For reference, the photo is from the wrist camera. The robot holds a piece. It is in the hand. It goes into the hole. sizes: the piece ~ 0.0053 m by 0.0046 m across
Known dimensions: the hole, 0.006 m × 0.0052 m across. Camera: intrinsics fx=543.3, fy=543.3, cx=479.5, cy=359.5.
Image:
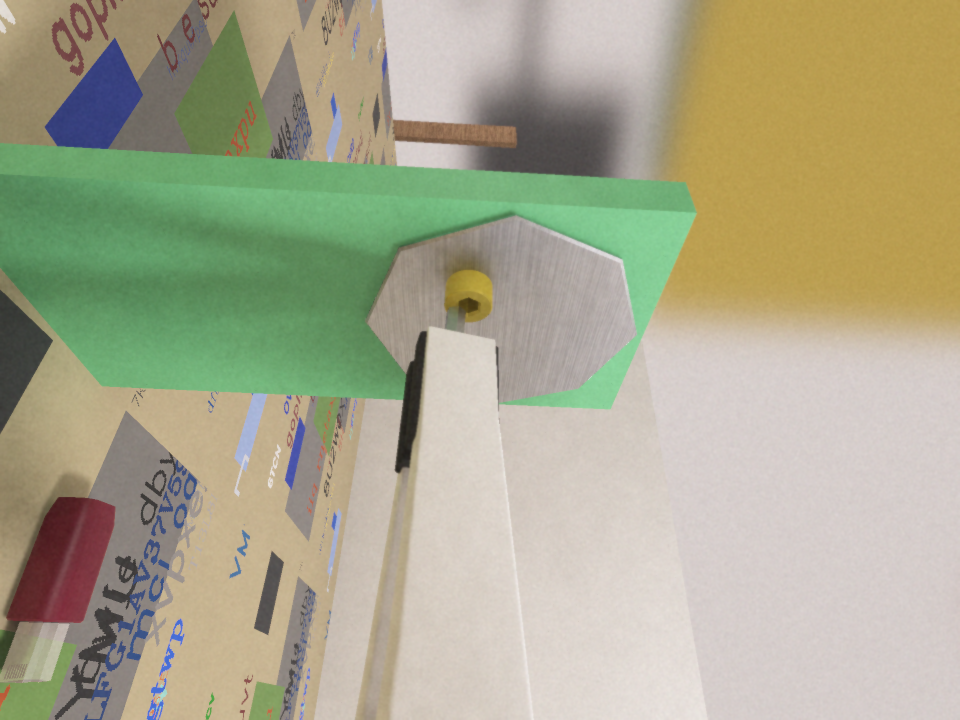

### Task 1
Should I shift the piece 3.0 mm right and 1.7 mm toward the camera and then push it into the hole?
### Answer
Not yet. Roll the piece 14 degrees counterclockwise, as seen from its back end. Then make that move, and guide it straight in.
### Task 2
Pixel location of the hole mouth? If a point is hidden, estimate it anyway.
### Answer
[468, 307]
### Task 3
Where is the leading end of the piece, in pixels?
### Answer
[456, 311]
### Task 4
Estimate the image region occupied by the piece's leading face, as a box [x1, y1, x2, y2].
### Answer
[446, 305, 465, 317]
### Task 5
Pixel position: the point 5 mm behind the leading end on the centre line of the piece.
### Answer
[454, 325]
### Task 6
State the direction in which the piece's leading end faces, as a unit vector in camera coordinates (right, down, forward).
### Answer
[0.05, -0.78, 0.62]
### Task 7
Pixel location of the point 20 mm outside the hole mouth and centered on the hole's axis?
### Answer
[465, 368]
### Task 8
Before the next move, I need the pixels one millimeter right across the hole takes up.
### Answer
3.8
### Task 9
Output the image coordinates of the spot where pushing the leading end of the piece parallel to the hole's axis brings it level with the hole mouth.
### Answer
[456, 311]
